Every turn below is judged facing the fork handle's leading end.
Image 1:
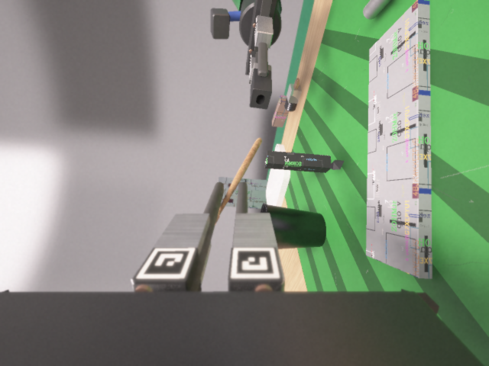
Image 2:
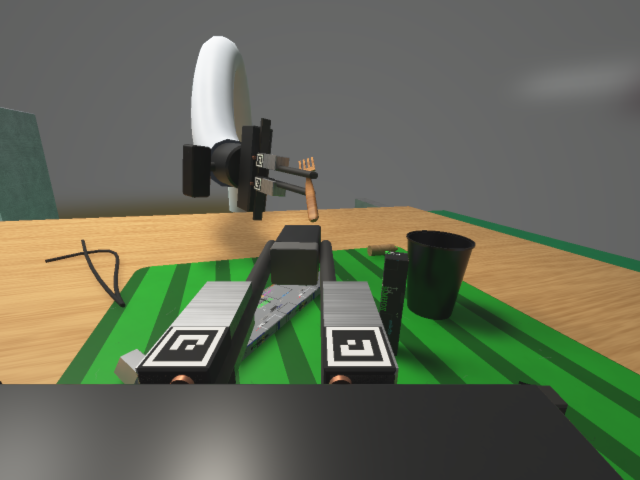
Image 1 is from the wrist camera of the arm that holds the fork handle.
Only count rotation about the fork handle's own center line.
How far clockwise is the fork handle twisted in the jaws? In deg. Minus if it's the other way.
-26.9
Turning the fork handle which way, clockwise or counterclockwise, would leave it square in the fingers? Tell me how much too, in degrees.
26.9° clockwise
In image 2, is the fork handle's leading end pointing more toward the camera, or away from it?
Toward
